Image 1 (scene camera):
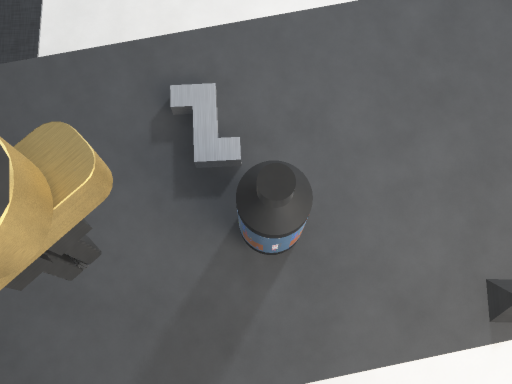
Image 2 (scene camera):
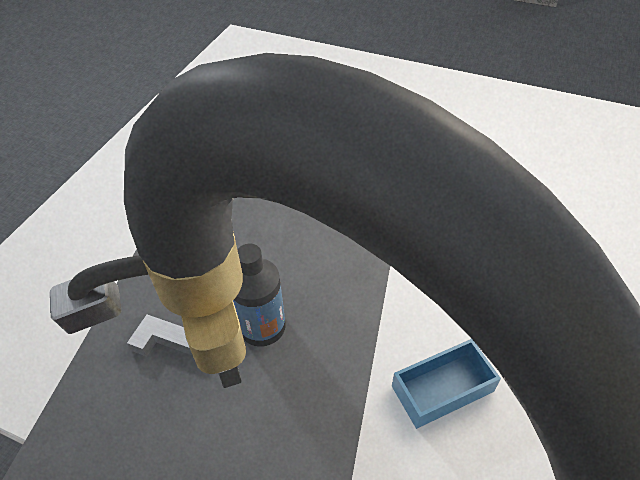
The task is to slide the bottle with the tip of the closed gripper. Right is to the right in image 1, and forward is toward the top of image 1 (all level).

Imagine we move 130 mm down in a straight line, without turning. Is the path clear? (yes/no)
yes
